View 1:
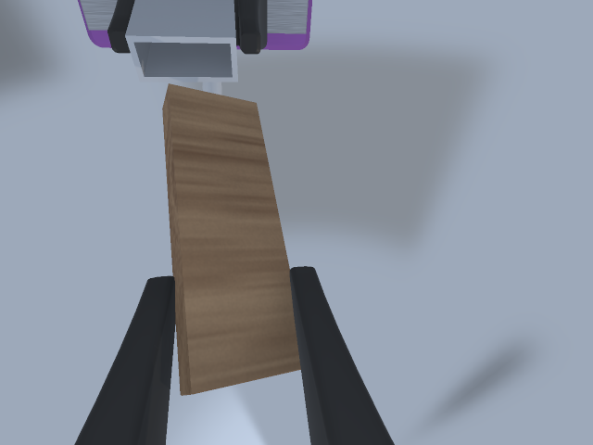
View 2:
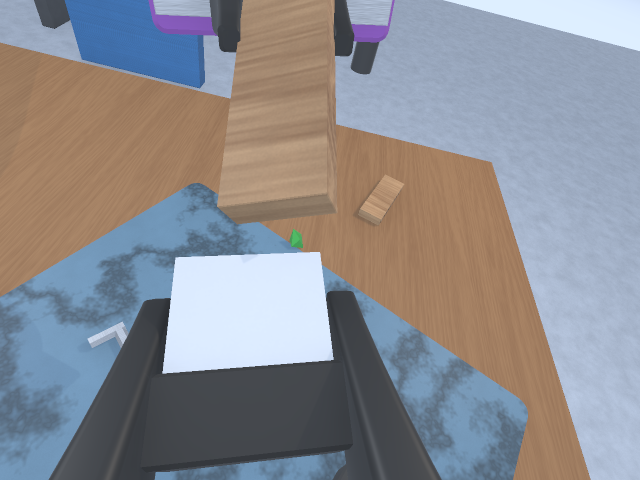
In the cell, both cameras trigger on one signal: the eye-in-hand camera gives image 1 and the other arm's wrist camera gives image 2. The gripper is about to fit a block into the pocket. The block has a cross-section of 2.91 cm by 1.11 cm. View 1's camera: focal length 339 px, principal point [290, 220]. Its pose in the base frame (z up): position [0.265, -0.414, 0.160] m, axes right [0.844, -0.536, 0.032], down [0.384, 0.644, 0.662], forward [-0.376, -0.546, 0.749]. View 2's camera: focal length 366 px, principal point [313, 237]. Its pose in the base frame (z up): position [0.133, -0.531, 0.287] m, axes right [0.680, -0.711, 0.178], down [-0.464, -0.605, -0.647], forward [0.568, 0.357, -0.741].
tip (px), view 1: [210, 105]
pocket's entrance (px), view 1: [186, 60]
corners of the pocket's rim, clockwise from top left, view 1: [133, 42], [230, 43], [232, 77], [144, 76]
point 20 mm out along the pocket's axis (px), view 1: [182, 98]
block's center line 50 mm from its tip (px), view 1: [228, 242]
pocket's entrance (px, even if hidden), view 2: [251, 269]
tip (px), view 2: [277, 210]
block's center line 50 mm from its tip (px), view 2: [285, 66]
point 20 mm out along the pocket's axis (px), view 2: [250, 207]
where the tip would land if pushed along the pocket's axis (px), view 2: [280, 253]
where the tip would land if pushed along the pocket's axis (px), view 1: [211, 82]

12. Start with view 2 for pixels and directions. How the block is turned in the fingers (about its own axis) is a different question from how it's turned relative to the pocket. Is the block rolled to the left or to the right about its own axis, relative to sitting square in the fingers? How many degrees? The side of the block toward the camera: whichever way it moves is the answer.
left, 22°

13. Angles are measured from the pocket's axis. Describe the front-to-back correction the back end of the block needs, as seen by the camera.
Leaning away from the camera

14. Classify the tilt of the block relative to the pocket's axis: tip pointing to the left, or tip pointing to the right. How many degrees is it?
left, 5°

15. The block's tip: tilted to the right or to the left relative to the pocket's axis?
left

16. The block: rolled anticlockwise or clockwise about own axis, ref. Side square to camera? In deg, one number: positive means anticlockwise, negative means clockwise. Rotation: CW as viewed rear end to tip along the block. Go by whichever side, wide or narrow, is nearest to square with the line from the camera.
-22

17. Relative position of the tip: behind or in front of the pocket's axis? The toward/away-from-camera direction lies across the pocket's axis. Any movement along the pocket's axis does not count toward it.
in front

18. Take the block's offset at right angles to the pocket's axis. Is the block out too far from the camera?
No

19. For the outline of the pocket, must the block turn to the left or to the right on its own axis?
right
